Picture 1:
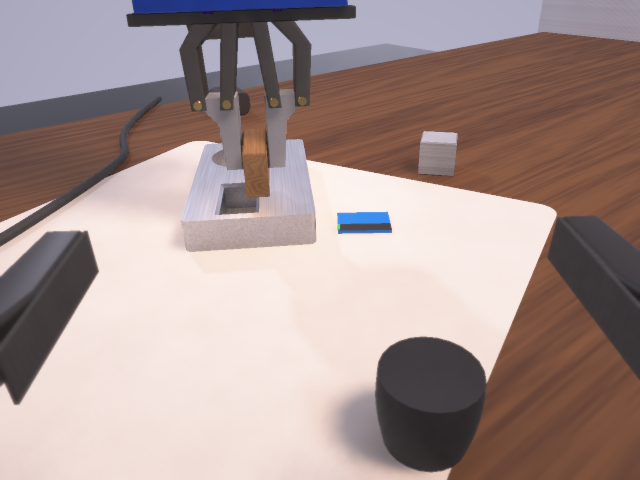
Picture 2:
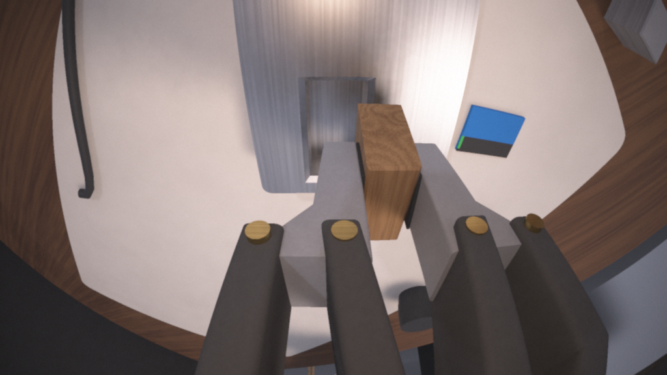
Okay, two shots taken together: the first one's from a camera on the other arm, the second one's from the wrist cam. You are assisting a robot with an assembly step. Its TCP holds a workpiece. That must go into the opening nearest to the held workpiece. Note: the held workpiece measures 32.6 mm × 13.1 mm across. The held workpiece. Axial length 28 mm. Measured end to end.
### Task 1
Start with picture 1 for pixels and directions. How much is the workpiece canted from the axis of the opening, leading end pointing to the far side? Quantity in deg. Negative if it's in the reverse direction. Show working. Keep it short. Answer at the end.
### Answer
Leading end at (258, 183)
20 mm back along its center line: (255, 153)
If it were straight, that would be at (255, 151)
The difference has a component of 1.5 px to the near side
At about 0.59 px/mm, that's 1.5 / 0.59 = 2.5 mm
Its back end leans asin(2.5 / 20) = 7° that way, so its leading end points to the far side
=> +7
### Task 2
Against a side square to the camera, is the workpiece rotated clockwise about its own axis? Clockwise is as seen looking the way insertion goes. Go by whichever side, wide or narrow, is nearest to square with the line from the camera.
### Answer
yes
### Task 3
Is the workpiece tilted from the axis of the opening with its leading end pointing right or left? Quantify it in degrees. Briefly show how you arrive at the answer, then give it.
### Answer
Leading end at (258, 183)
20 mm back along its center line: (255, 153)
If it were straight, that would be at (255, 151)
The difference has a component of 0.3 px left
At about 1.76 px/mm, that's 0.3 / 1.76 = 0.2 mm
Its back end leans asin(0.2 / 20) = 1° that way, so its leading end points right
=> right, 1°
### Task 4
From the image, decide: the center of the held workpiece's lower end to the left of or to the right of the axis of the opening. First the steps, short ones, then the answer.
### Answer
Leading end at (258, 183), opening at (238, 197)
Gap along the axis ≈ 7.6 mm
Pushed straight in, it lands at (259, 195)
Its miss has a component of 21.1 px right
Scale that way ≈ 1.68 px/mm
Offset = 21.1 / 1.68 = 12.6 mm
=> right
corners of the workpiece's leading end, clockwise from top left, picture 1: (249, 171), (268, 170), (268, 196), (248, 197)
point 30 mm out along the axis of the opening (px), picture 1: (233, 149)
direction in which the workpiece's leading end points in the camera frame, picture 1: [0.01, 0.80, 0.60]
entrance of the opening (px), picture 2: (336, 135)
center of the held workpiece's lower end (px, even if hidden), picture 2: (374, 144)
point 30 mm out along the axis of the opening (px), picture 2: (338, 192)
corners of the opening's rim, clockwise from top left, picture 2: (304, 82), (369, 82), (361, 178), (309, 178)
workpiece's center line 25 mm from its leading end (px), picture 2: (384, 203)
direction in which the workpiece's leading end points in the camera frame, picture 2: [-0.01, -0.75, 0.66]
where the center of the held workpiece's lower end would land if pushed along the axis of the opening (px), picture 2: (371, 132)
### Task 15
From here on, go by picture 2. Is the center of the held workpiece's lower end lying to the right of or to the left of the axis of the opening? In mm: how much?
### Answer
right, 12.5 mm
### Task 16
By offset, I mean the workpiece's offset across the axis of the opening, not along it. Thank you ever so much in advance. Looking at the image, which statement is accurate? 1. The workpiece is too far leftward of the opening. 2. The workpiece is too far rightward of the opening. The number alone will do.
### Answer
2
